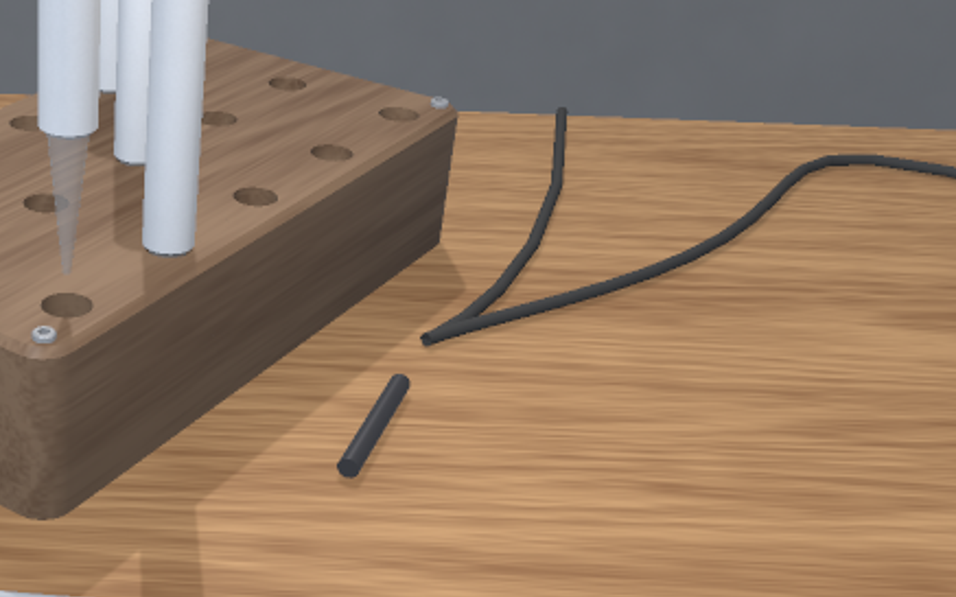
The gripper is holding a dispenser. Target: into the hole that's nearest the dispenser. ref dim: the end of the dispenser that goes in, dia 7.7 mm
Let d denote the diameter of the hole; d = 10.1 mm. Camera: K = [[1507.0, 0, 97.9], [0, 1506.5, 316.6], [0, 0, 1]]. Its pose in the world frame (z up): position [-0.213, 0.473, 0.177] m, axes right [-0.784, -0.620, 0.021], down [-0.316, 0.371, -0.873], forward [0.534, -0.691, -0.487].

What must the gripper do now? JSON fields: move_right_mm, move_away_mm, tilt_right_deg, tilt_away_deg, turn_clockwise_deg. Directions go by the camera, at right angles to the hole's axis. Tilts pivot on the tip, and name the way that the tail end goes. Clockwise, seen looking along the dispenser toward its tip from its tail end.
{"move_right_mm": 0.1, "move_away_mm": 0.3, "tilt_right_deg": 0, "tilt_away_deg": 0, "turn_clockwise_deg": 0}
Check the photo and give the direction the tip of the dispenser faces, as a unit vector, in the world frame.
[0.00, 0.00, -1.00]
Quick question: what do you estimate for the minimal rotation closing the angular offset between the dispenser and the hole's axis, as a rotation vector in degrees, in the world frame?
[0, 0, 0]
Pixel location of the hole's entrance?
(66, 305)
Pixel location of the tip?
(66, 272)
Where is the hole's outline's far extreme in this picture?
(67, 292)
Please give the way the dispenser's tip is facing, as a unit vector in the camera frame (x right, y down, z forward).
[-0.02, 0.87, 0.49]
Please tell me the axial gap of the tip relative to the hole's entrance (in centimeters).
0.72
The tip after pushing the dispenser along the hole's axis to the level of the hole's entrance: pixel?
(66, 305)
